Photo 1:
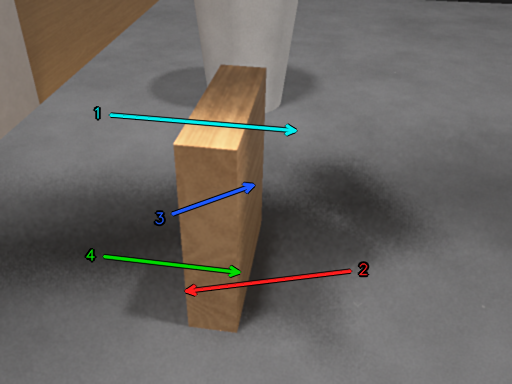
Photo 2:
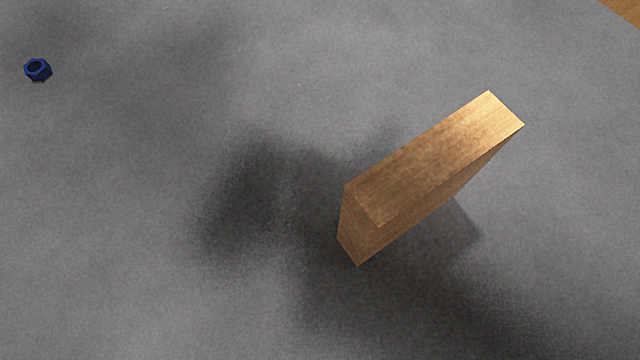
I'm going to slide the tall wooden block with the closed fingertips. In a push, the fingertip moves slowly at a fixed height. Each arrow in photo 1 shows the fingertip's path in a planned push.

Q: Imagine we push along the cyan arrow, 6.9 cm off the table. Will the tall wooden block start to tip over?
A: Yes
